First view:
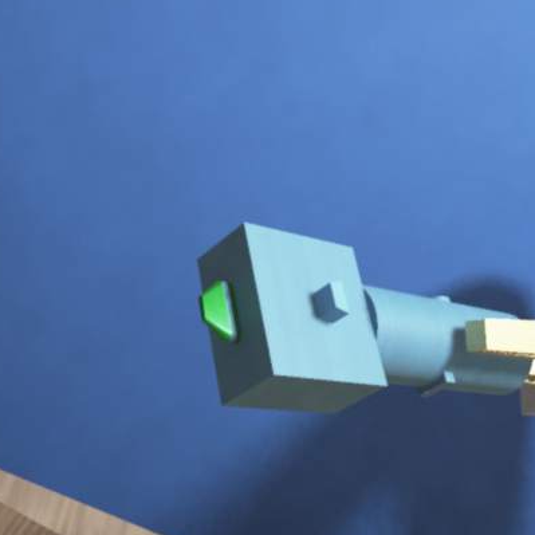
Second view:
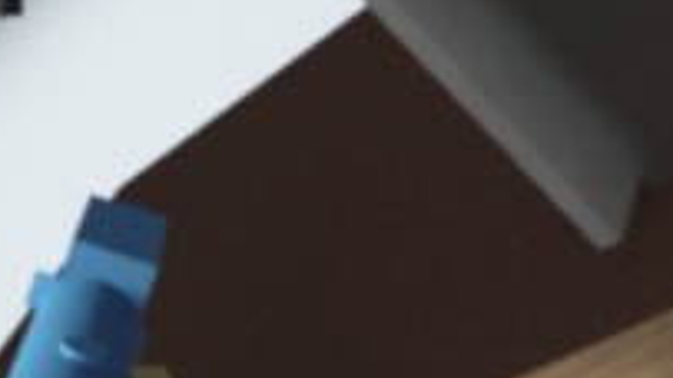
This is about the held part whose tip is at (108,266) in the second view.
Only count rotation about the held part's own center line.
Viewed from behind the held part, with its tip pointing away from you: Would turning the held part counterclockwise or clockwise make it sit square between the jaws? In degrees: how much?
18 degrees counterclockwise

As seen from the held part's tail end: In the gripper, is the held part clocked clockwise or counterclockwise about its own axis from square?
Clockwise

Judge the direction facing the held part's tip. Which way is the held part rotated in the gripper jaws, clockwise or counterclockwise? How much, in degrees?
18 degrees counterclockwise
